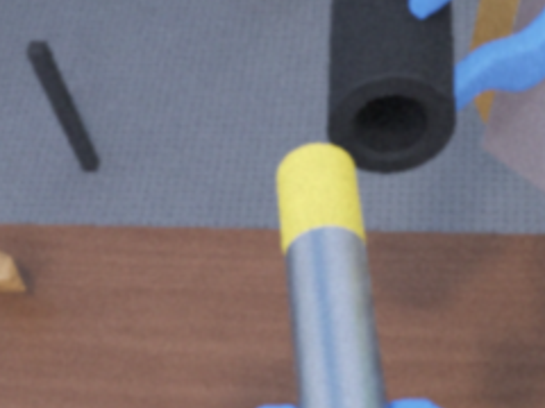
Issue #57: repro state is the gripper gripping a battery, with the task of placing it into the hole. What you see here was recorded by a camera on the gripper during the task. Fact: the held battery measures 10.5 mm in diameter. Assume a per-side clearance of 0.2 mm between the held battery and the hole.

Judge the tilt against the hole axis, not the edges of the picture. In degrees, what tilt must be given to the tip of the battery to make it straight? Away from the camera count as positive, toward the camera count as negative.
-4.5°

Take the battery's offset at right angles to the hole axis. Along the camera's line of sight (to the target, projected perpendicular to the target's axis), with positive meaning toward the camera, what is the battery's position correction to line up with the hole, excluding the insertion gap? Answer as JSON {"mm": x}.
{"mm": -5.2}

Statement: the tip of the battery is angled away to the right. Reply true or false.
false

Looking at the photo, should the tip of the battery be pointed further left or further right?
It should be pointed further right.
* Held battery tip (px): x=315, y=174
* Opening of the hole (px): x=390, y=129
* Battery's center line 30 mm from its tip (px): x=337, y=361
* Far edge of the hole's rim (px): x=388, y=157
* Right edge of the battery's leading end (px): x=352, y=170
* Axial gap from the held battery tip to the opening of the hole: 12.4 mm
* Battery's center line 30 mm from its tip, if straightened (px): x=307, y=373
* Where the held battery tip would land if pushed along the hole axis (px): x=318, y=103
